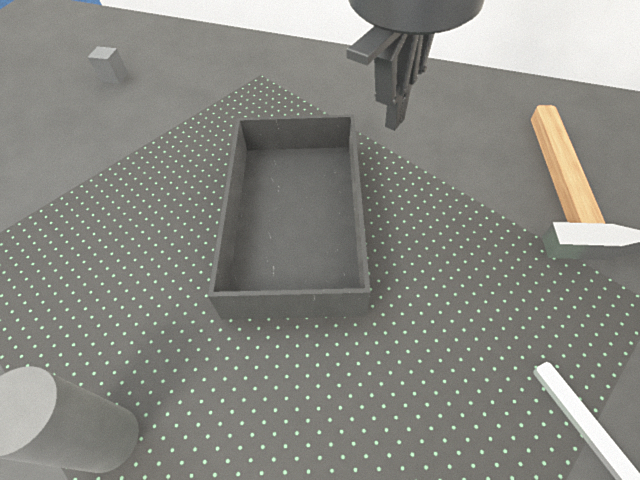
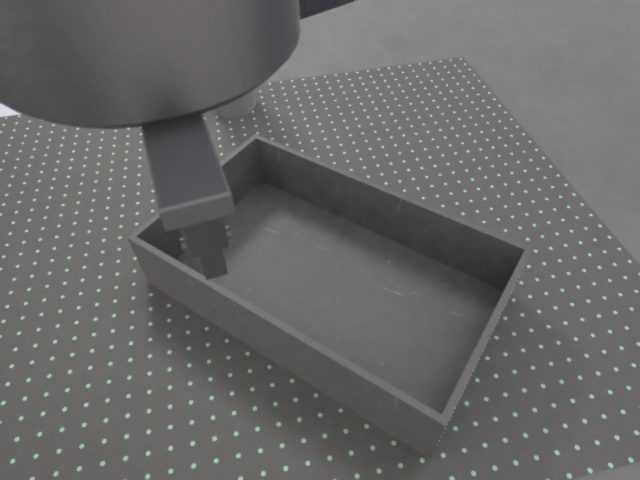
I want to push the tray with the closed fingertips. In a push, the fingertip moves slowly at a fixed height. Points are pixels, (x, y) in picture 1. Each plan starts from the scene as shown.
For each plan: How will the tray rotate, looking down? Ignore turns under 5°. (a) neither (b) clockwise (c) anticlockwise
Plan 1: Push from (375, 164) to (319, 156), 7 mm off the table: c
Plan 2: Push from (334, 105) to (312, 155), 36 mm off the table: a
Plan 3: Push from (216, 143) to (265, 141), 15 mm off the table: b
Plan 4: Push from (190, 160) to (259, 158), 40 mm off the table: b
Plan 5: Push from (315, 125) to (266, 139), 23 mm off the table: c
